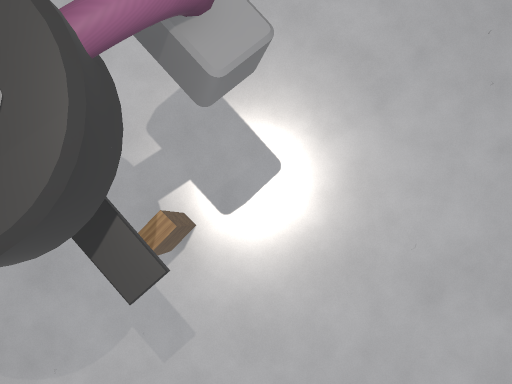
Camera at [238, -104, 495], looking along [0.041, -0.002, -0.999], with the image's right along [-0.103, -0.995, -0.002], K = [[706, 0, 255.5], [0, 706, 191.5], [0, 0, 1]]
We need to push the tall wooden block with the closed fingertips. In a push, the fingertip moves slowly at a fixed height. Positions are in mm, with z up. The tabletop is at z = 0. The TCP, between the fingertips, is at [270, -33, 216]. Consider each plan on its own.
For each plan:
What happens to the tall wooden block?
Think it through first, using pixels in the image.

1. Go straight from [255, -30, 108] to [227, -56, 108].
Center of mass: [166, 233]
Path: [120, 203] to [172, 249]
The push is 108 mm up, and the edge of the base is 6 mm past the center of mass.
Tipping takes table friction over about 0.1, and most tables have more.
Answer: It starts to tip over.

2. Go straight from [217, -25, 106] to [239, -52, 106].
Center of mass: [166, 233]
Path: [118, 274] to [163, 228]
The push is 106 mm up, and the edge of the base is 13 mm past the center of mass.
Tipping takes table friction over about 0.1, and most tables have more.
Answer: It starts to tip over.
